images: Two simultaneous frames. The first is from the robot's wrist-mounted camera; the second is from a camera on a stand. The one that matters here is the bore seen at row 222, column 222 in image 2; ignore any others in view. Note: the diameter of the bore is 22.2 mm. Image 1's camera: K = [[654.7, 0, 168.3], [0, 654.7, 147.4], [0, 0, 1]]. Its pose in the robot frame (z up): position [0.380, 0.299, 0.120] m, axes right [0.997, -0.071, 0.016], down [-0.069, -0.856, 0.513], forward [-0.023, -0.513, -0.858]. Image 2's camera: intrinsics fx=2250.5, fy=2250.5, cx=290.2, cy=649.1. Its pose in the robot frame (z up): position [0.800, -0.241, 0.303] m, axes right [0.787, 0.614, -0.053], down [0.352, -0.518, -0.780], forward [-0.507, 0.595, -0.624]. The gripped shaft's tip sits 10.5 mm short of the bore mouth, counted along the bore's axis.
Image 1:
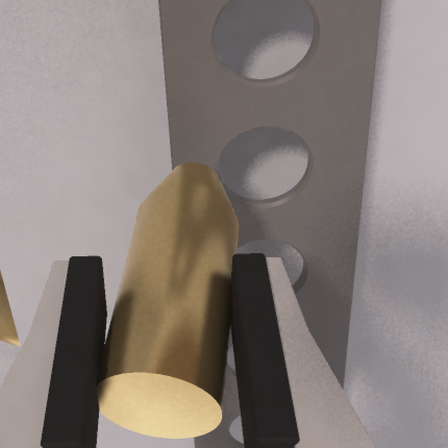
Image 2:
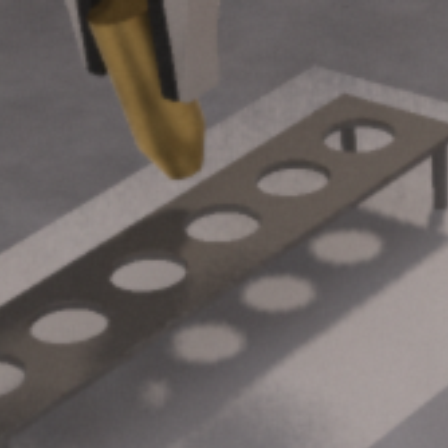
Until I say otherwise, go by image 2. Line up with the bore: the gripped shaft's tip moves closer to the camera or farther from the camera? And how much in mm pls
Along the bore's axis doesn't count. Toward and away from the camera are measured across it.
15.3 mm closer

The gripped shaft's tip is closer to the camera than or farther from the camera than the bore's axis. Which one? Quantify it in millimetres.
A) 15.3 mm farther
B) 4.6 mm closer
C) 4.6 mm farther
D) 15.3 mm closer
A

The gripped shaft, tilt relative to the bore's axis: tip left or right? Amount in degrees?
14.2° right

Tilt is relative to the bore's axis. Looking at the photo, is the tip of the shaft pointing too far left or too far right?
It's pointing too far right.
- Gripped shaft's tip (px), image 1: (194,180)
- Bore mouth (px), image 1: (264,168)
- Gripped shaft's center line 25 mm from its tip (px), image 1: (180,267)
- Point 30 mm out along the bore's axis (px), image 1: (285,247)
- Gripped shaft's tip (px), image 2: (185,169)
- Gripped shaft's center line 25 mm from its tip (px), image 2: (157,96)
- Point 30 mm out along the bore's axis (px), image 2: (214,129)
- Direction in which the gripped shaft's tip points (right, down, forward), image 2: [0.30, 0.73, 0.62]
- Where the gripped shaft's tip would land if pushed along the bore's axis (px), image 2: (188,201)
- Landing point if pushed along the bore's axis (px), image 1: (192,156)
